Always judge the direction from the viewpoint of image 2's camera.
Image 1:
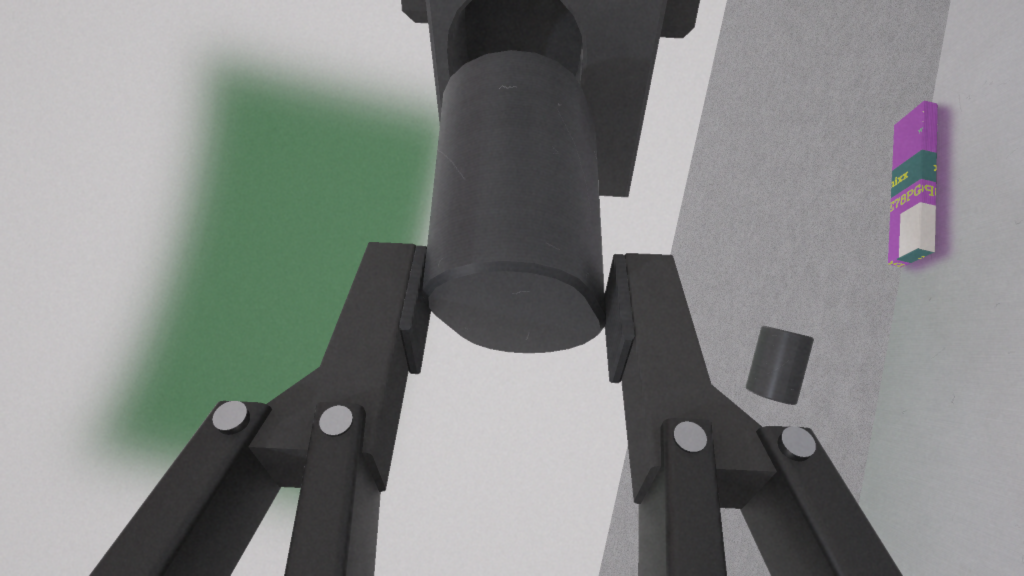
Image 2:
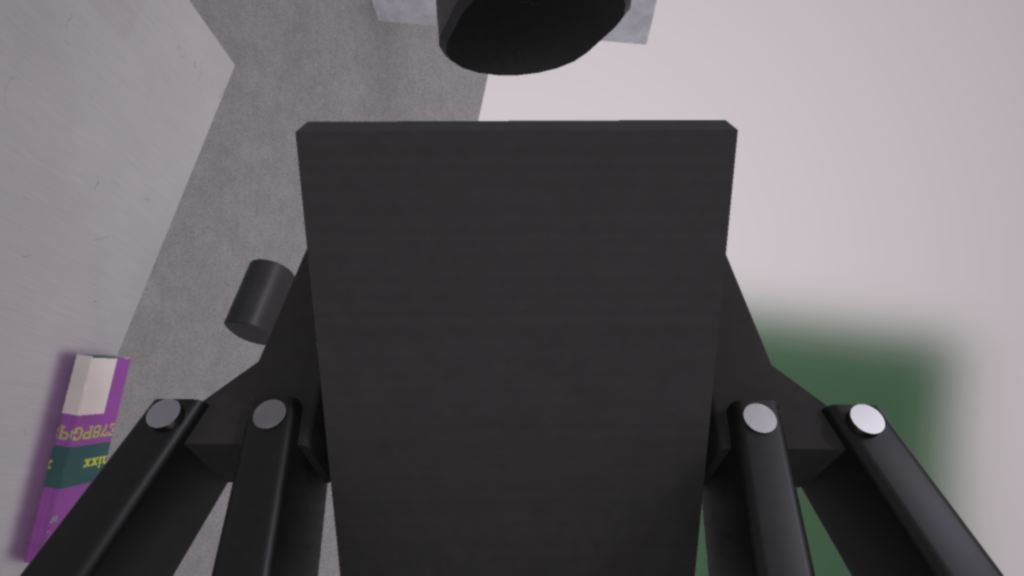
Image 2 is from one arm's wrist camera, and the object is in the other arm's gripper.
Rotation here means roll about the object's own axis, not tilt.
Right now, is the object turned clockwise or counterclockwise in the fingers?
clockwise
